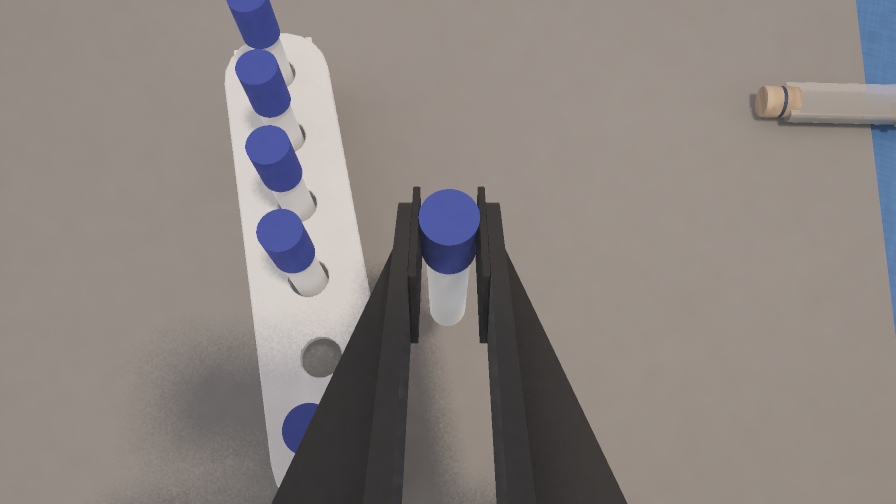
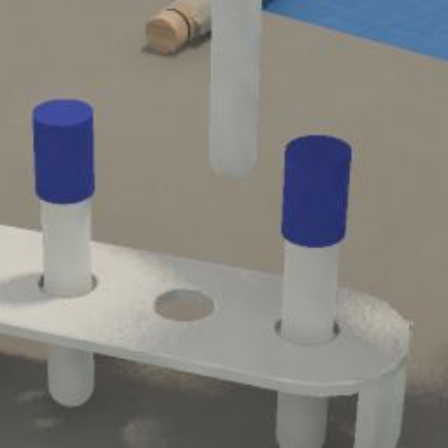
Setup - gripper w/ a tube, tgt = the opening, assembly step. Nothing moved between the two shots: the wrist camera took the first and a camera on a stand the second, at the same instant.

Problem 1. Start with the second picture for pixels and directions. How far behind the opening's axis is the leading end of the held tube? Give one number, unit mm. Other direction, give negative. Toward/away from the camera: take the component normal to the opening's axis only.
32.7

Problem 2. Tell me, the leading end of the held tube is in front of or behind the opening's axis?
Behind
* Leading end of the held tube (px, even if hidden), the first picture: (447, 313)
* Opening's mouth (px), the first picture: (321, 356)
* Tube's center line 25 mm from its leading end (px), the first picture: (448, 282)
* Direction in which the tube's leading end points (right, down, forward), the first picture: [-0.01, 0.35, 0.94]
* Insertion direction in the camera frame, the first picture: [0.00, 0.35, 0.94]
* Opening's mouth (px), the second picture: (183, 304)
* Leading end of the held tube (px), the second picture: (231, 175)
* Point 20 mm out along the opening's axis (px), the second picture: (185, 203)
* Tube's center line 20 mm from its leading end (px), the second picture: (234, 76)
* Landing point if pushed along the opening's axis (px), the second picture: (230, 211)
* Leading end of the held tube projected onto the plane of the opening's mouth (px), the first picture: (447, 320)
